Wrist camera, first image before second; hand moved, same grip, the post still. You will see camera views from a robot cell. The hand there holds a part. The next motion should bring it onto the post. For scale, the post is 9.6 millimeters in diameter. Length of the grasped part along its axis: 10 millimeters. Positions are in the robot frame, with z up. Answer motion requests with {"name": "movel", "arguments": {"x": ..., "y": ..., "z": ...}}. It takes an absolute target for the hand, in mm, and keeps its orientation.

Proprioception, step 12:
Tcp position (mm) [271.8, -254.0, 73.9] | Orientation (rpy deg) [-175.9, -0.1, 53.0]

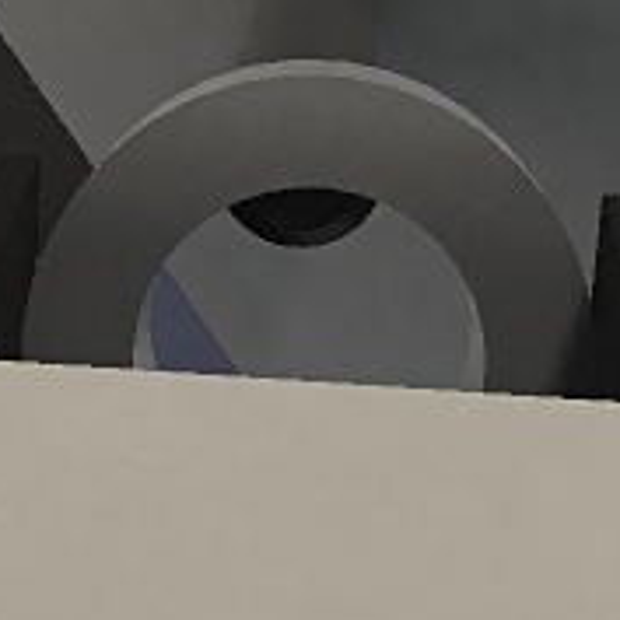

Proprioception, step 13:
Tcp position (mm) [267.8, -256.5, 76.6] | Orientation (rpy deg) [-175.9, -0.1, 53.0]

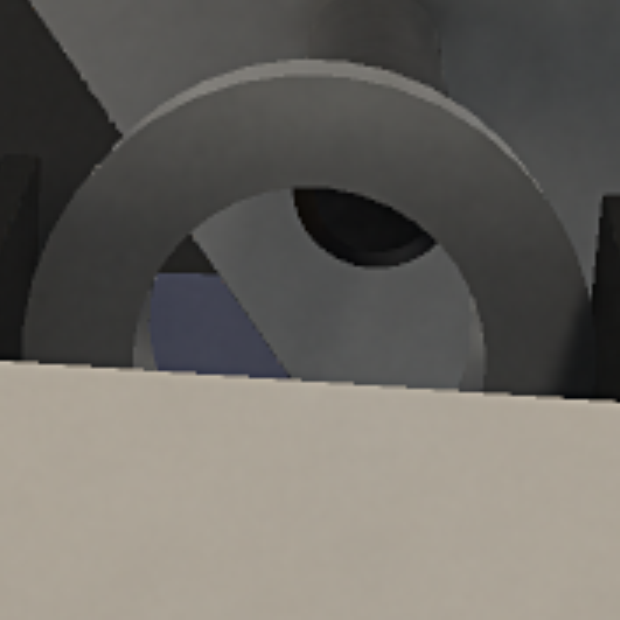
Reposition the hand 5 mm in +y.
{"name": "movel", "arguments": {"x": 267.8, "y": -251.5, "z": 76.6}}
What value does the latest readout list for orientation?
[-175.9, -0.1, 53.0]
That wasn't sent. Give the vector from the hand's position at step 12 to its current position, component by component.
[-4.0, -2.5, 2.7]
